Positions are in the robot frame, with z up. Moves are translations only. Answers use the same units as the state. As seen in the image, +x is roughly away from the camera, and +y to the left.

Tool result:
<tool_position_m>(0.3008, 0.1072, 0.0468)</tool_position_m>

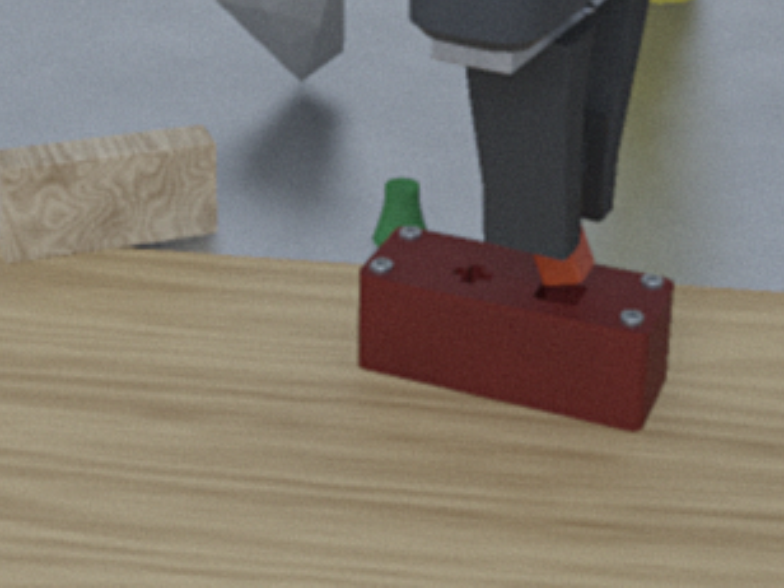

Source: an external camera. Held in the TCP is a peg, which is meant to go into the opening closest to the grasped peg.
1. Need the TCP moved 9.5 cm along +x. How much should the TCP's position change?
(0.0950, 0.0000, 0.0000)
